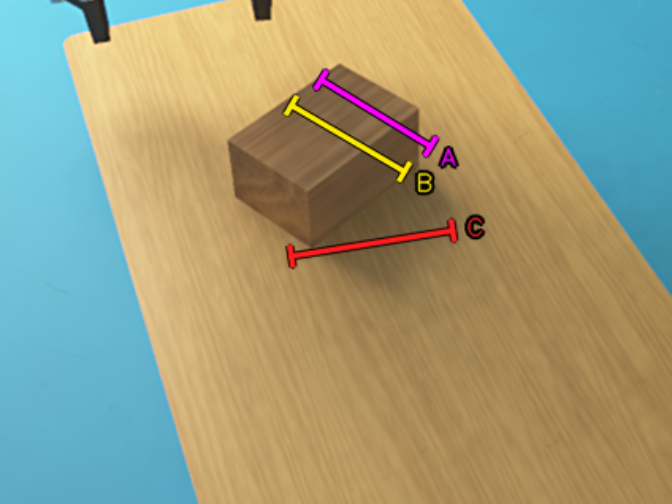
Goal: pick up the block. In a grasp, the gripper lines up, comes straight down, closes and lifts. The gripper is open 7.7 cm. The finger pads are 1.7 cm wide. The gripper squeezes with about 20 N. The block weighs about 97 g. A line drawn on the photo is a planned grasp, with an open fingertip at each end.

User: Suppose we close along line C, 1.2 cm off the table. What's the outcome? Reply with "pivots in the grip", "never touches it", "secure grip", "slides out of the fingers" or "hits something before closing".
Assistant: never touches it
